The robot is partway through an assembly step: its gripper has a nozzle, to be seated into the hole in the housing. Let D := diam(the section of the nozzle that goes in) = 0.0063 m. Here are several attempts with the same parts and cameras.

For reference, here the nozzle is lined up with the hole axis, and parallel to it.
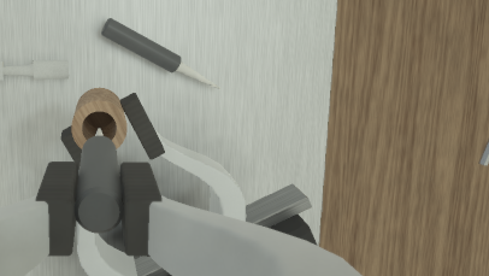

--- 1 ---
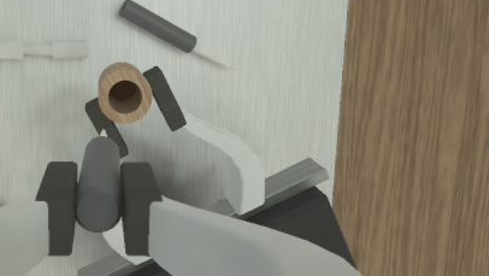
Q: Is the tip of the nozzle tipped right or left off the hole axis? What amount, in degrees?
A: right, 1°
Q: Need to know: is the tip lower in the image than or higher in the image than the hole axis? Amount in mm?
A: lower, 11.6 mm
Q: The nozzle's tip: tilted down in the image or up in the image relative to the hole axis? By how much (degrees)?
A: 0°
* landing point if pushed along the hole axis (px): [103, 125]

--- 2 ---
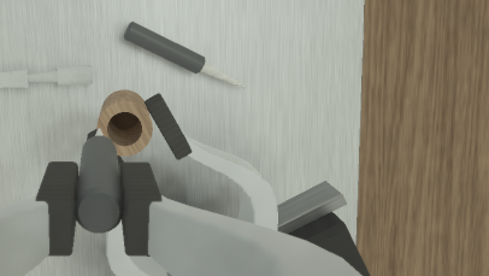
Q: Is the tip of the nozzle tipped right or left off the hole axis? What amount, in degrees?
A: left, 3°
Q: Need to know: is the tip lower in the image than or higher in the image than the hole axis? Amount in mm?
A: higher, 0.1 mm
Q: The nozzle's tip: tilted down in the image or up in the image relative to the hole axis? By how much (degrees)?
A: up, 1°
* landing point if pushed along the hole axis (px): [99, 128]

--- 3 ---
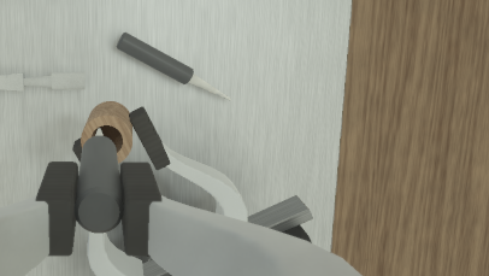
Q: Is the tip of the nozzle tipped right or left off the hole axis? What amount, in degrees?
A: left, 4°
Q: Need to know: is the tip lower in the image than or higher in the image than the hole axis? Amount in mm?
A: higher, 8.3 mm
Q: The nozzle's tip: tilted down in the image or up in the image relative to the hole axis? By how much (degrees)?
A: 0°
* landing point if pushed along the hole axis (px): [101, 121]

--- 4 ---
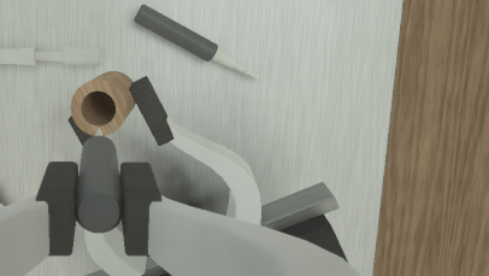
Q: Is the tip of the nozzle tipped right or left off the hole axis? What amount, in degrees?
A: left, 11°
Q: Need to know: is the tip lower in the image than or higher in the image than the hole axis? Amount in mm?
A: lower, 8.0 mm
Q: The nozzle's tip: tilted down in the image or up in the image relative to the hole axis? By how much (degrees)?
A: 0°
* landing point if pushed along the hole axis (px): [99, 129]
